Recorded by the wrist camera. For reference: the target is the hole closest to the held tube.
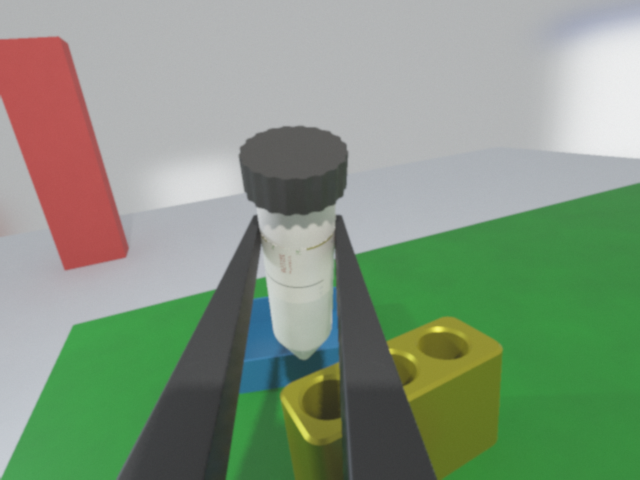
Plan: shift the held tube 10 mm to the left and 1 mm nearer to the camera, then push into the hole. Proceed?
Not yet. That move goes the wrong way. Swing the held tube's rear end 4° to the left and 23° further from the camera, pivoting on its leading end. Move the held tube 10 mm to the right and 1 mm nearer to the camera. Then guide it straight in.
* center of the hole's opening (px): [329, 395]
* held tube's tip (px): [304, 353]
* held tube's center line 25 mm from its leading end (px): [302, 323]
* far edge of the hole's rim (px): [326, 377]
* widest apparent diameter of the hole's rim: 56 px
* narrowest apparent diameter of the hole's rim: 40 px
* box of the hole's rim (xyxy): [301, 376, 357, 417]
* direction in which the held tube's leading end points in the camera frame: [0.00, 0.75, 0.67]
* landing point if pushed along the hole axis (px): [310, 396]
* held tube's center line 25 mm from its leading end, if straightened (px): [297, 310]
